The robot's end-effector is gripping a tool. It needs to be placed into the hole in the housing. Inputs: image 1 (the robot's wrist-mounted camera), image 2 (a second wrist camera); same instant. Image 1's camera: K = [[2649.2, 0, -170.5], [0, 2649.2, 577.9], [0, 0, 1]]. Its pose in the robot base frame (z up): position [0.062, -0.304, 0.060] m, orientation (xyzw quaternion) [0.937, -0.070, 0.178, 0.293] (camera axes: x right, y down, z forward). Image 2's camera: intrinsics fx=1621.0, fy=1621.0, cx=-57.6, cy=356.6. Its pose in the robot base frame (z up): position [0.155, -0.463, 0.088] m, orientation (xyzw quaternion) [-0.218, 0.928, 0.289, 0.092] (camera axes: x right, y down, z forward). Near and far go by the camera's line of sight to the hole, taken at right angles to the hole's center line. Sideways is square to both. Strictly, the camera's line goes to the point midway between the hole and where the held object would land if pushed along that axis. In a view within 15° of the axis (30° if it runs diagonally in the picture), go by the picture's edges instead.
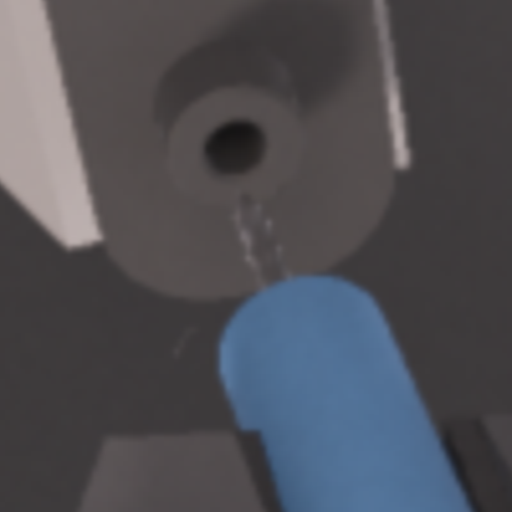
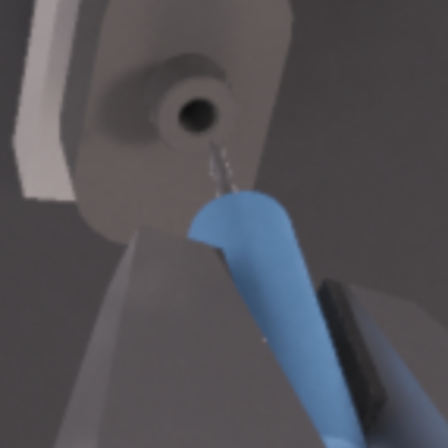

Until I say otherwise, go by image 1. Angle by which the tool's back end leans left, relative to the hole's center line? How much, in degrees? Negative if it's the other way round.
-2.7
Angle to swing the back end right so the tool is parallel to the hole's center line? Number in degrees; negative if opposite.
-2.7
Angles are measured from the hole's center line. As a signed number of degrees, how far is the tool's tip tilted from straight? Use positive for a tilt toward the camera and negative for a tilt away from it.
-2.4°
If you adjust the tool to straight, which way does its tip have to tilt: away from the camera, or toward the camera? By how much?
Toward the camera, 2.4 degrees
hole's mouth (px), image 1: (237, 150)
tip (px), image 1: (240, 193)
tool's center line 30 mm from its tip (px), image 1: (337, 437)
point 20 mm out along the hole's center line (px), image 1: (286, 312)
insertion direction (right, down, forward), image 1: [-0.04, -0.64, 0.77]
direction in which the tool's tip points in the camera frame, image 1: [-0.07, -0.60, 0.80]
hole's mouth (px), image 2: (197, 117)
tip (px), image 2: (211, 140)
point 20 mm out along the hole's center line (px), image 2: (232, 200)
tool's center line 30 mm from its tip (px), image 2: (254, 289)
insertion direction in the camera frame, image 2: [-0.05, -0.56, 0.83]
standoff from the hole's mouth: 0.0055 m
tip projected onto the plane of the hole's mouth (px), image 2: (202, 119)
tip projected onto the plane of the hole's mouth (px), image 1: (227, 150)
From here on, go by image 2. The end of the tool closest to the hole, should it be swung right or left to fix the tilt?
It should be swung left.
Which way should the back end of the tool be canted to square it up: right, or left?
It should be canted right.
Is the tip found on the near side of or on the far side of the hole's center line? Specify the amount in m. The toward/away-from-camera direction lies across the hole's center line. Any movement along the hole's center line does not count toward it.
far side, 0.0005 m
